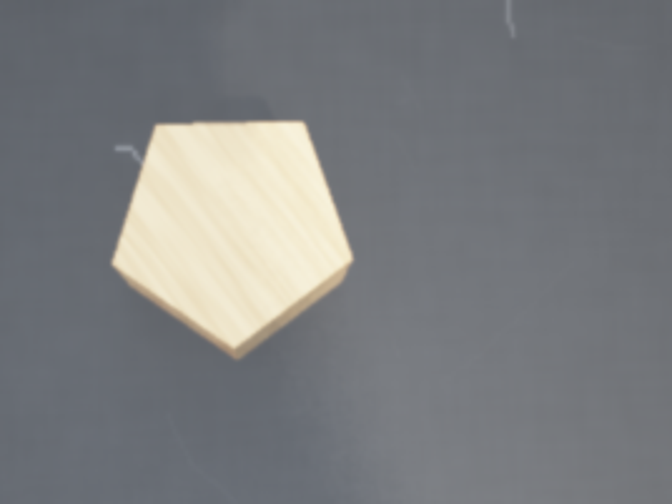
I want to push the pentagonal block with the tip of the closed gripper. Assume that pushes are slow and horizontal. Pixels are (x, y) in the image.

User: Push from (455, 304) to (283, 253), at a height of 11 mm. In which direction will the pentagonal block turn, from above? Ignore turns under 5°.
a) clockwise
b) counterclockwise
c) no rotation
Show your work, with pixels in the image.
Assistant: In the image, it goes mostly left.
The center of mass is at (233, 237).
The push's line passes through the center of mass.
Pushing left, through the center of mass, slides it with almost no turn.
Answer: c
